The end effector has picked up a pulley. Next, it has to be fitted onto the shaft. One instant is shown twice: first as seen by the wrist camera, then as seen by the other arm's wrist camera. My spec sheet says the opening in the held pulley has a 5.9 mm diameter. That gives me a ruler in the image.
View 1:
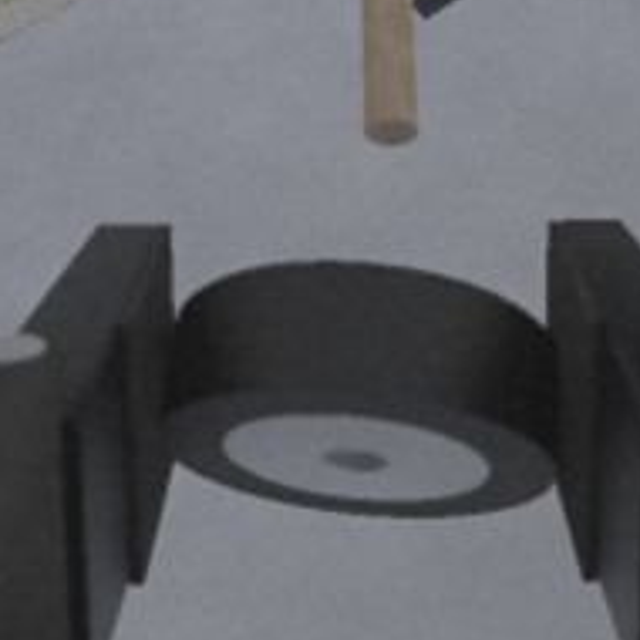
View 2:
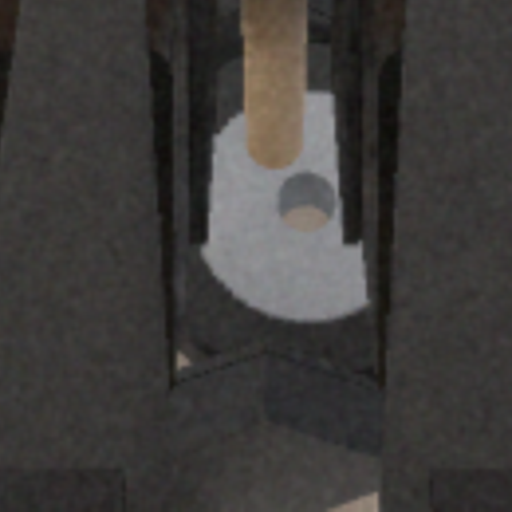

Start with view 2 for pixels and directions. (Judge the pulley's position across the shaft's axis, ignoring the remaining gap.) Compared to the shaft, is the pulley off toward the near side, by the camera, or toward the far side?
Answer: Toward the far side, 2.8 mm.
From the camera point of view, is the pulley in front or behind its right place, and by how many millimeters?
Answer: Behind, 2.8 mm
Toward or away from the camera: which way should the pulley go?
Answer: Toward the camera
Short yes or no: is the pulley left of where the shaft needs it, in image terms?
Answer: No
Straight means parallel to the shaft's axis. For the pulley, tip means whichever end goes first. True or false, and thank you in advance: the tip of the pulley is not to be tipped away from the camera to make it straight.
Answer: False
